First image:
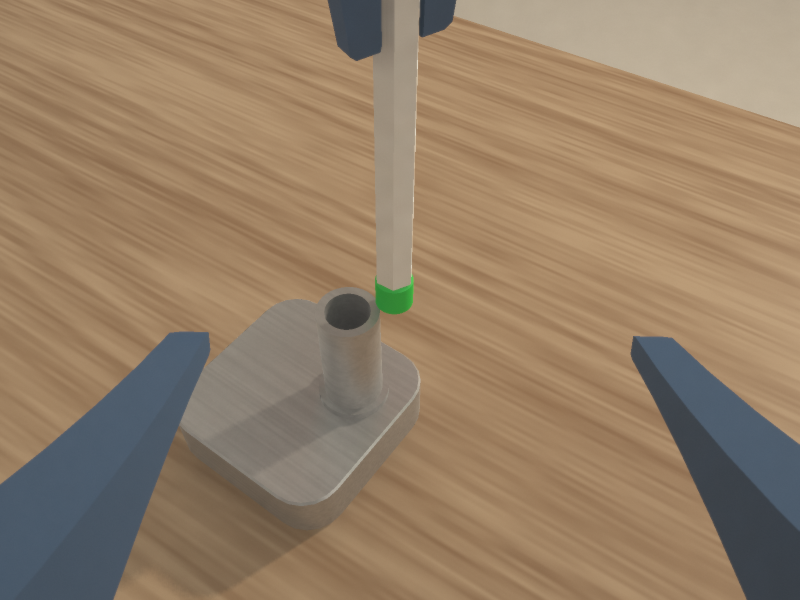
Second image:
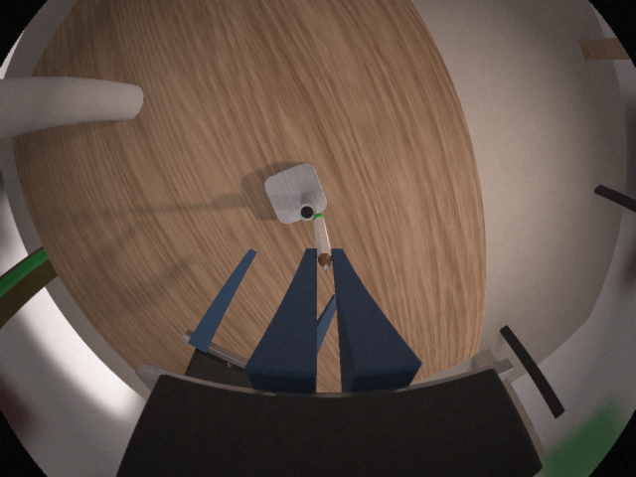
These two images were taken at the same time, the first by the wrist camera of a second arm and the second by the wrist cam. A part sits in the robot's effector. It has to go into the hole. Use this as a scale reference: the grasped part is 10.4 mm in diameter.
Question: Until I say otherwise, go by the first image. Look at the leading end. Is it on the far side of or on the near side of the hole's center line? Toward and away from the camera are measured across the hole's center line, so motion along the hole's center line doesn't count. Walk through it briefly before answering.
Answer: The first image: leading end at [394, 302], hole at [347, 311]
The second image: leading end at [318, 218], hole at [306, 212]
Let g be the gap along the axis, d the offset away from the first image's camera, and s the offset to the right in the first image
s ≈ 13.0 mm
In the first image it looks 1.2 mm out along the axis: 0.64 g + 0.77 d - 0.04 s = 1.2
In the second image it looks 4.0 mm out along the axis: 0.3 g - 0.89 d + 0.34 s = 4.0
Solving: g = 1.5 mm, d = 1.0 mm
So: Far side

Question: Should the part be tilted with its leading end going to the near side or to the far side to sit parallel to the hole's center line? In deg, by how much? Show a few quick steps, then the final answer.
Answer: If it were straight, the part would be seen about 40° from end-on
It's seen about 43° from end-on
Its rear end leans 43 - 40 = 3° to the far side, so its leading end points to the near side
So: Far side, 3°
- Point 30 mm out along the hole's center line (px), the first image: [340, 234]
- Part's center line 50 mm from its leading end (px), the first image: [395, 154]
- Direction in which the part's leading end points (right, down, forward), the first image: [-0.01, 0.68, 0.73]
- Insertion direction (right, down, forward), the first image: [0.00, 0.64, 0.76]
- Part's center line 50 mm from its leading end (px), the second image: [321, 236]
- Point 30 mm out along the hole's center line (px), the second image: [305, 222]
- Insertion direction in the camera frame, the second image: [0.00, -0.40, 0.91]
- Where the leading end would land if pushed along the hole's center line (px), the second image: [318, 217]
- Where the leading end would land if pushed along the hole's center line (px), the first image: [394, 306]

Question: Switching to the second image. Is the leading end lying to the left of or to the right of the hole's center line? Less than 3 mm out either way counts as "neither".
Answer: Right
